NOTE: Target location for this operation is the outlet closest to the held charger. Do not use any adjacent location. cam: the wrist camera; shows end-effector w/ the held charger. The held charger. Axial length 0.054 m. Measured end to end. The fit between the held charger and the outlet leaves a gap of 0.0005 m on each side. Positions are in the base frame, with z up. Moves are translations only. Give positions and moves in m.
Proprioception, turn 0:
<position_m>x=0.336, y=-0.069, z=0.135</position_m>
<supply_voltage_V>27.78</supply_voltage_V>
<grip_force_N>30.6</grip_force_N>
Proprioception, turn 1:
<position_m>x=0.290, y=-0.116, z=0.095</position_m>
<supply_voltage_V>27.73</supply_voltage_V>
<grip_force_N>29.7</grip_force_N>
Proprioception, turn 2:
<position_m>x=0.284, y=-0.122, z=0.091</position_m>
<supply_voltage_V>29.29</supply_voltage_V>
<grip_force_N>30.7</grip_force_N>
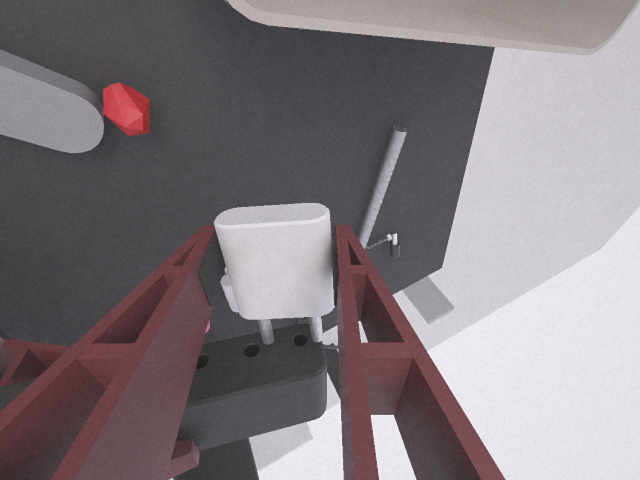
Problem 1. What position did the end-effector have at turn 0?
x=0.336, y=-0.069, z=0.135
